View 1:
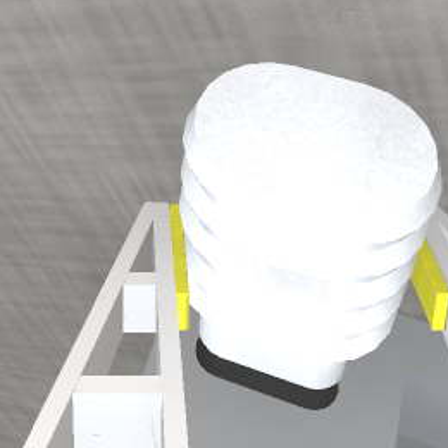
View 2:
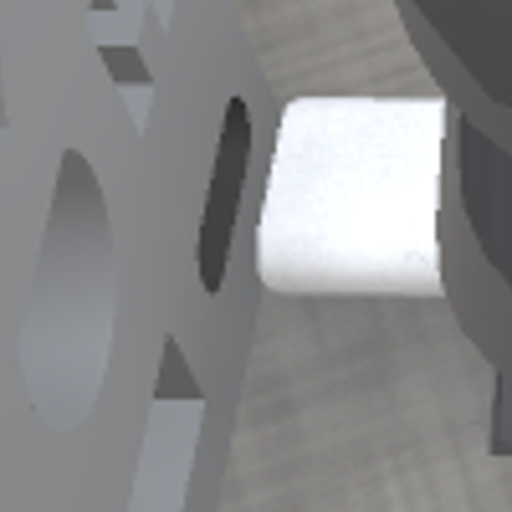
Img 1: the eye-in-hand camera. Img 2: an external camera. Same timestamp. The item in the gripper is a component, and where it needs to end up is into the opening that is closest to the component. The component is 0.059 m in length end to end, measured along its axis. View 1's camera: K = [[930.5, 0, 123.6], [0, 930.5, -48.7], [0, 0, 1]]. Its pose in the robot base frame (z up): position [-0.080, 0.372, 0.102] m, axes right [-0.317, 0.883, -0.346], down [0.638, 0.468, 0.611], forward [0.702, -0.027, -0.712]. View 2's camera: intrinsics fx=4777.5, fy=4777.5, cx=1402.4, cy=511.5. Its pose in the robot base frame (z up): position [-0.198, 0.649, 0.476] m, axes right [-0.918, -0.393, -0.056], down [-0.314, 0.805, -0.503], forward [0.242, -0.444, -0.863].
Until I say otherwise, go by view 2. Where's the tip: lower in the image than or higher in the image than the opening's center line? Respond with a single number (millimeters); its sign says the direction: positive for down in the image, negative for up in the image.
0.0
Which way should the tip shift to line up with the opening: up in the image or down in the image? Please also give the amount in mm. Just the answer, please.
0.0 mm
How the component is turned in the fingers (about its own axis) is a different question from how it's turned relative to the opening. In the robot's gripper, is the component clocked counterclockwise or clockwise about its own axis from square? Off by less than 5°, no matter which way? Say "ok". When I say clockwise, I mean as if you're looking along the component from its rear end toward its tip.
Clockwise
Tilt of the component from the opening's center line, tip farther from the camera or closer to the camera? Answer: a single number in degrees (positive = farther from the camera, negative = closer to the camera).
0
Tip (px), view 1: [269, 348]
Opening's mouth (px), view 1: [266, 365]
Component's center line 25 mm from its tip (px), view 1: [285, 271]
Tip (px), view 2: [281, 194]
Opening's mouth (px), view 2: [224, 194]
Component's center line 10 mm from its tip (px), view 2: [364, 196]
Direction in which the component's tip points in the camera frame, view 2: [-1.00, -0.02, 0.08]
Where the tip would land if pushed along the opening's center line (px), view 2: [224, 193]
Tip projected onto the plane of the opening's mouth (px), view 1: [266, 366]
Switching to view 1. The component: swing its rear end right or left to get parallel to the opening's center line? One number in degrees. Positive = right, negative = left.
0
